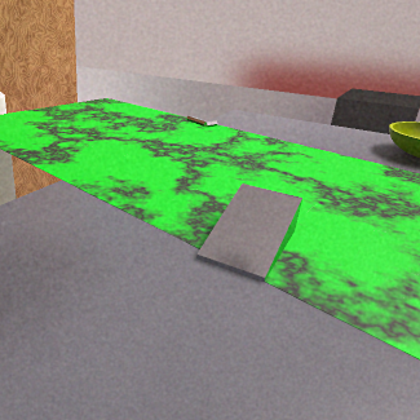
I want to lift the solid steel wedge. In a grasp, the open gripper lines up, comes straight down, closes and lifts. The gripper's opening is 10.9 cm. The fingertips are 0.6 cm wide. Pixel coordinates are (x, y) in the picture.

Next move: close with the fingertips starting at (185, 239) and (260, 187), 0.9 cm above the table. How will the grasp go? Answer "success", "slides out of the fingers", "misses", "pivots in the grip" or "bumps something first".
slides out of the fingers
